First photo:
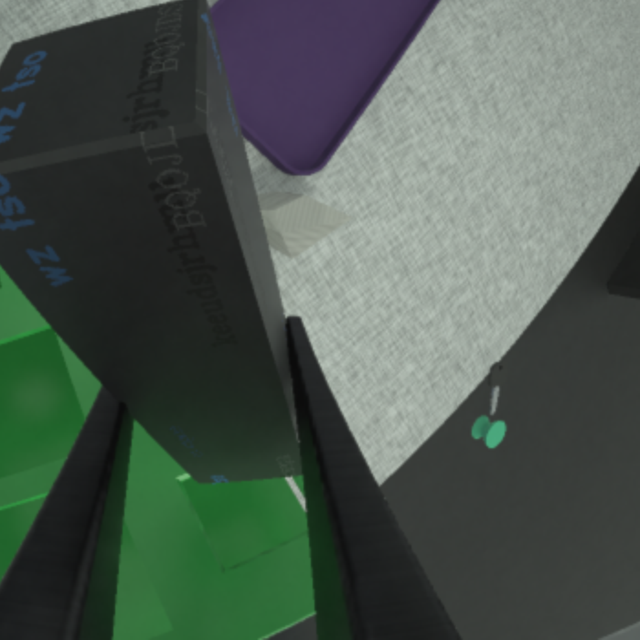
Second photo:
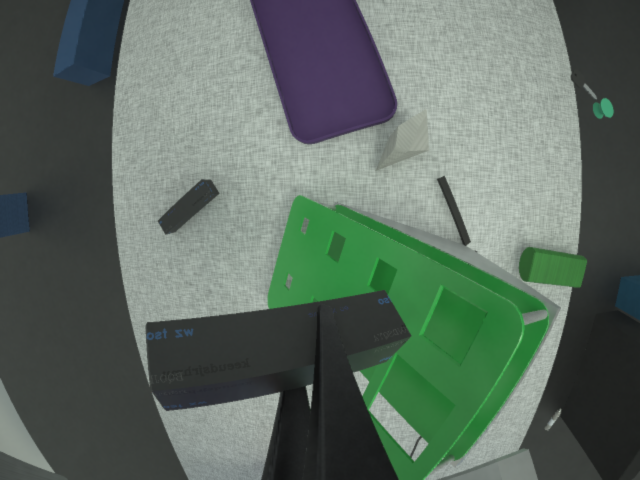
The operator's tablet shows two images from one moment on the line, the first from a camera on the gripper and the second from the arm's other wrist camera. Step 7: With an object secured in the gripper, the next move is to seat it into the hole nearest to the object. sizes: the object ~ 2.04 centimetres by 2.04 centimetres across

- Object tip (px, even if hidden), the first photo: (251, 431)
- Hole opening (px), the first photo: (250, 502)
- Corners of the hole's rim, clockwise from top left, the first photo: (180, 479), (272, 439), (321, 522), (225, 568)
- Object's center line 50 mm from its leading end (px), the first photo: (182, 292)
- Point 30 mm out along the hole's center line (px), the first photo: (257, 463)
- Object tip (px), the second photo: (387, 326)
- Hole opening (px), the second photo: (450, 325)
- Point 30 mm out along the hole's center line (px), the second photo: (409, 329)
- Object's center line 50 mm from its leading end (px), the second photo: (255, 356)
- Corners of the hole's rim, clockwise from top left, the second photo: (441, 286), (485, 312), (459, 364), (420, 334)
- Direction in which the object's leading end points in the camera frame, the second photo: [0.90, -0.06, 0.44]
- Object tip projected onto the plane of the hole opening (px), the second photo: (445, 321)
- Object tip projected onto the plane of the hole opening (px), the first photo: (242, 490)
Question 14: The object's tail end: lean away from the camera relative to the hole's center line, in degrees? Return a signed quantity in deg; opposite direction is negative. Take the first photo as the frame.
-6
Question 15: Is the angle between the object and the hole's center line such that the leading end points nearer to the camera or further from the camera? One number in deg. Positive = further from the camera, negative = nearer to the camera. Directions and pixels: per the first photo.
6
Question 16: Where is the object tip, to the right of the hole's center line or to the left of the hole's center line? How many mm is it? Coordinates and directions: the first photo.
Left, 2 mm
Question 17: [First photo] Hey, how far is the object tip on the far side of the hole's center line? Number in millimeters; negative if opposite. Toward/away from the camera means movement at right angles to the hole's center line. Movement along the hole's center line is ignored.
3
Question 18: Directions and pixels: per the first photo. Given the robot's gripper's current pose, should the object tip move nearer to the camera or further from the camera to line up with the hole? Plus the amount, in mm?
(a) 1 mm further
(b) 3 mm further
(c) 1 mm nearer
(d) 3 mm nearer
d
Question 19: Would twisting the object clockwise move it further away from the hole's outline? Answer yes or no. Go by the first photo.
Yes
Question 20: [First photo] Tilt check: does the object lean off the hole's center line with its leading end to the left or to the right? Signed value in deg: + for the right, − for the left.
12
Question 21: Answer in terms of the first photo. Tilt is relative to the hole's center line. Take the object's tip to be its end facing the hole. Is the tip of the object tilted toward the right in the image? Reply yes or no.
yes
